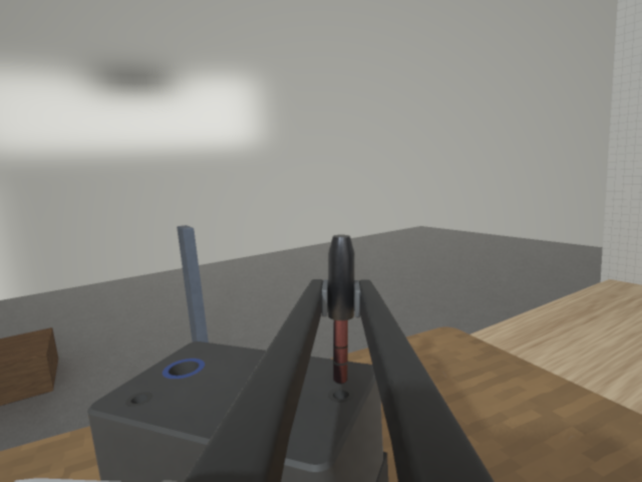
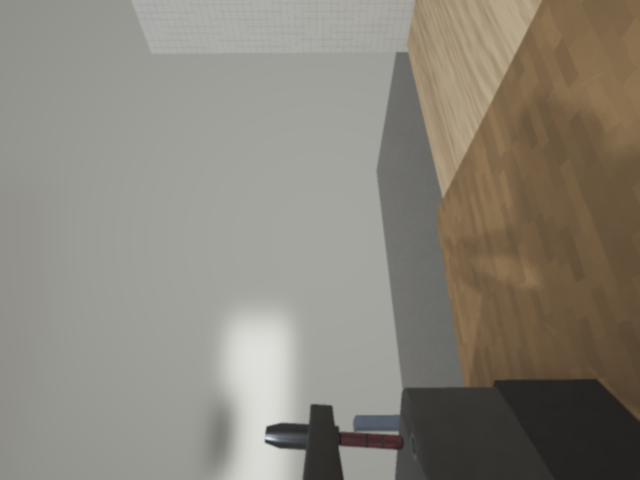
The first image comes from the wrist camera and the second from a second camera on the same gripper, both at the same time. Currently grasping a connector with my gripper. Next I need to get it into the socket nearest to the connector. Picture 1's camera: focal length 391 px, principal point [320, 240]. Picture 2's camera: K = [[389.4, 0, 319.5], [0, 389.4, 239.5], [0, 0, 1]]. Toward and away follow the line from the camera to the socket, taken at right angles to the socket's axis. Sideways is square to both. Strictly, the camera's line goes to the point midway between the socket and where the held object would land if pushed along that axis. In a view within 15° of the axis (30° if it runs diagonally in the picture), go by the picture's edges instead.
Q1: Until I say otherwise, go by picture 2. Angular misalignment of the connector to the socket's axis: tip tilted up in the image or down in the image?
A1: down
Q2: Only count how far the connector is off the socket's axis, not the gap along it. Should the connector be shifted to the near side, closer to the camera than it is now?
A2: Yes
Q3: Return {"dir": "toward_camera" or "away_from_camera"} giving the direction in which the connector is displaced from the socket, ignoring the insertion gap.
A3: {"dir": "away_from_camera"}
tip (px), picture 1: [340, 381]
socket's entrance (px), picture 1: [340, 394]
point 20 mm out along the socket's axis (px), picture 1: [338, 351]
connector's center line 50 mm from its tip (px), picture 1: [341, 269]
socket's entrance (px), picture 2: [413, 446]
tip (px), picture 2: [402, 442]
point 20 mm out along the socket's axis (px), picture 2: [370, 446]
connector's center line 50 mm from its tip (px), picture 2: [295, 436]
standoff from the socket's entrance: 4.5 mm
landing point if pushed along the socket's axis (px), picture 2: [412, 442]
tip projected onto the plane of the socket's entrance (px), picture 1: [340, 390]
